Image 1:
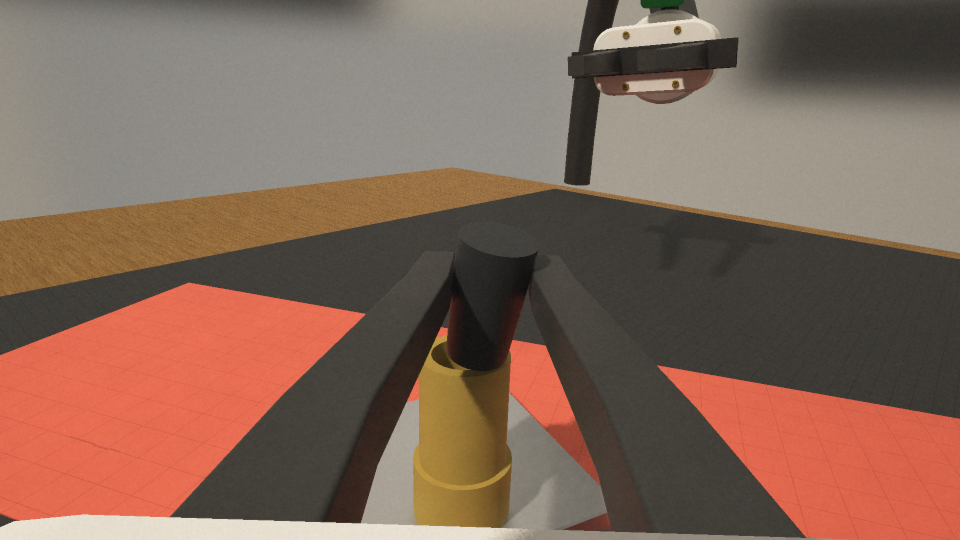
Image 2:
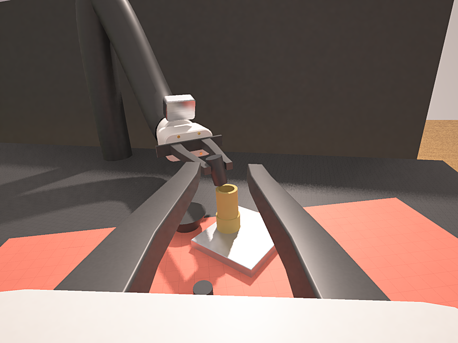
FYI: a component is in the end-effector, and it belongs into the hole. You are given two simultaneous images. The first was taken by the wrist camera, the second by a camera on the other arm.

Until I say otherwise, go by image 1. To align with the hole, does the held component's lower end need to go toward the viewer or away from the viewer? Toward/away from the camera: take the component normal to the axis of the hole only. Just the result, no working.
away
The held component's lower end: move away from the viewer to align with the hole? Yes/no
yes
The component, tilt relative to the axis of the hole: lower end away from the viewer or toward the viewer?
away
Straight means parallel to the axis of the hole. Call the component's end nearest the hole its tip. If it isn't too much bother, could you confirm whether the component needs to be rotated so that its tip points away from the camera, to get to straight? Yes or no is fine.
No
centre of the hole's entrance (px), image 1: [464, 353]
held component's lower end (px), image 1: [476, 351]
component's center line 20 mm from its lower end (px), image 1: [488, 292]
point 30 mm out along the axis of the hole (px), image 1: [466, 260]
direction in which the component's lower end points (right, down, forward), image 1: [-0.17, 0.88, 0.45]
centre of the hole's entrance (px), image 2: [226, 188]
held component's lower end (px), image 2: [220, 183]
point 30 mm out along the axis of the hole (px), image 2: [225, 167]
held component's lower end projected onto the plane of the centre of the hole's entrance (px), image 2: [221, 186]
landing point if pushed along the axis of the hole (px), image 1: [476, 367]
